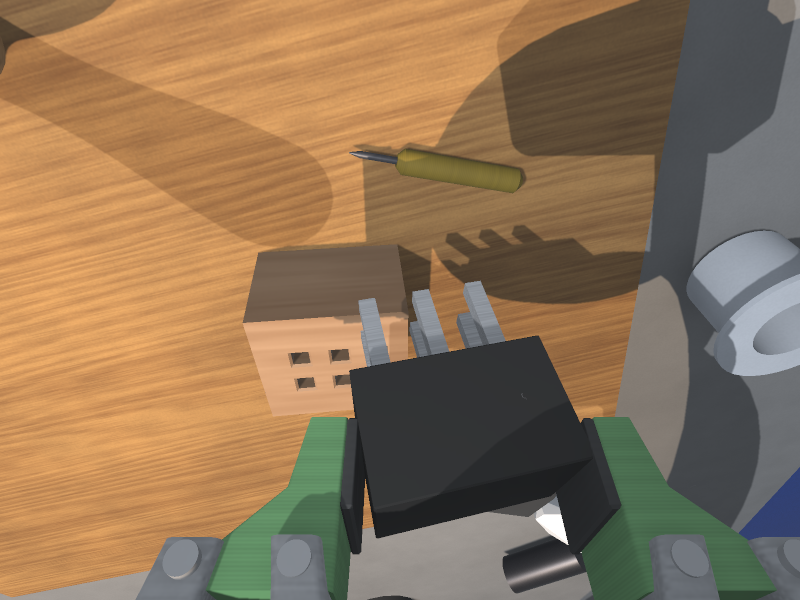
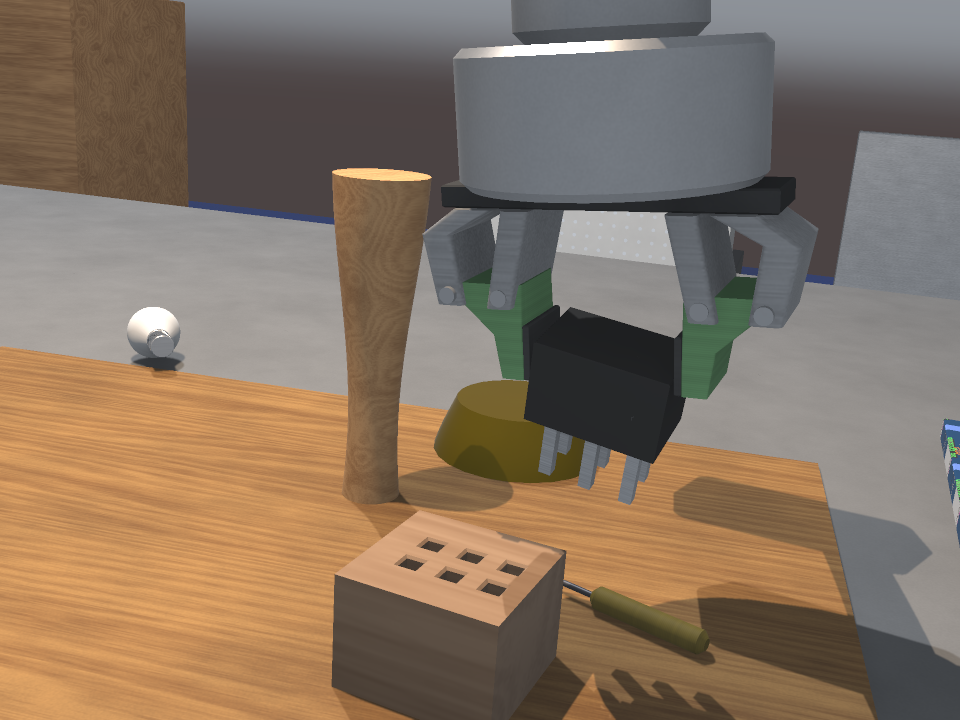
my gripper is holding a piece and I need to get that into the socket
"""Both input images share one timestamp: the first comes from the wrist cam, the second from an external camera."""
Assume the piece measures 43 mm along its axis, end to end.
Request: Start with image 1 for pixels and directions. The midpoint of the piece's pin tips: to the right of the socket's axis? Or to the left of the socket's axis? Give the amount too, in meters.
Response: 0.022 m right
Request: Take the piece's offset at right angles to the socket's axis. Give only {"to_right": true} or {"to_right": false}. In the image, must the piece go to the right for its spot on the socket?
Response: {"to_right": false}
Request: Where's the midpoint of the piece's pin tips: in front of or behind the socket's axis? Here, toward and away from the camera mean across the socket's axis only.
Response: In front
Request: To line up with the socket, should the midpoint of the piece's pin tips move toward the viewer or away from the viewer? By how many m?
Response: 0.039 m away
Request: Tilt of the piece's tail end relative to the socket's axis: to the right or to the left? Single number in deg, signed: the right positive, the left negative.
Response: 7
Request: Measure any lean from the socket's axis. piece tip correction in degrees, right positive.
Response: 7
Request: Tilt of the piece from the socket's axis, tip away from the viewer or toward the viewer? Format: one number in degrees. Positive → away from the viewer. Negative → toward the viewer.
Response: -12
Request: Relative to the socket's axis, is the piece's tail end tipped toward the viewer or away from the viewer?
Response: Away
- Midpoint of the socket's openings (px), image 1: [342, 369]
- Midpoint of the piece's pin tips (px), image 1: [418, 310]
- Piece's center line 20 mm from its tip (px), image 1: [442, 387]
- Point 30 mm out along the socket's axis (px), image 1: [342, 457]
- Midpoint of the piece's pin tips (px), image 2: [593, 473]
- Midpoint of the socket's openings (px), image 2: [461, 565]
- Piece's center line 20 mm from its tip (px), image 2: [603, 415]
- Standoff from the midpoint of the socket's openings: 0.017 m
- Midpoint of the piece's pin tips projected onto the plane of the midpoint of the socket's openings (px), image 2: [587, 528]
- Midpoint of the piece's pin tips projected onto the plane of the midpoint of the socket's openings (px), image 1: [410, 265]
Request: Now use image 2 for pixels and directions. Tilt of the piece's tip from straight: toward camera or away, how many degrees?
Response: Away, 13°
